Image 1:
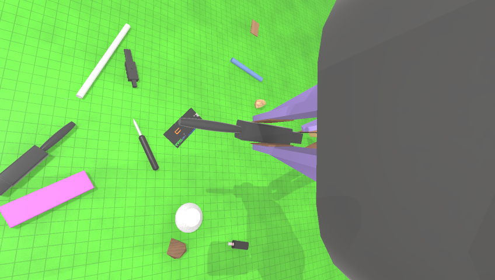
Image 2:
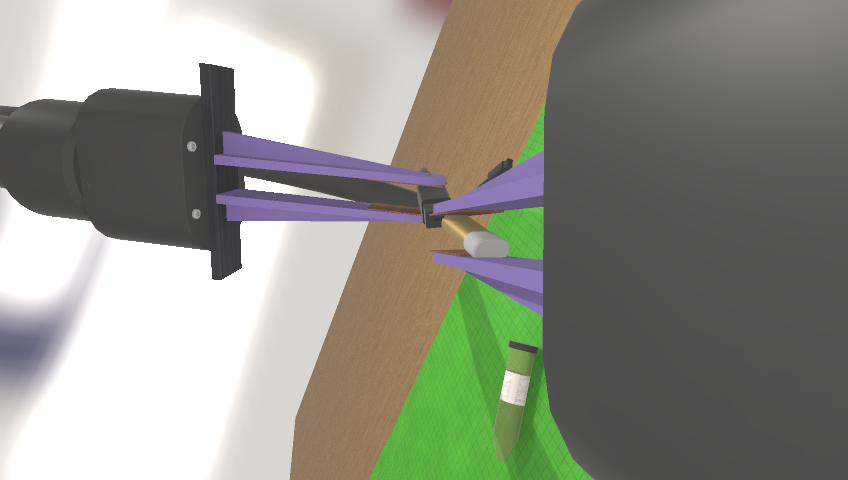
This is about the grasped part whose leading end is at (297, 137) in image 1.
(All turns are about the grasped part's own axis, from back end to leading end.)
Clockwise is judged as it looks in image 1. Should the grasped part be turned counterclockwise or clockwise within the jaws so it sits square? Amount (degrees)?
Counterclockwise, 9°
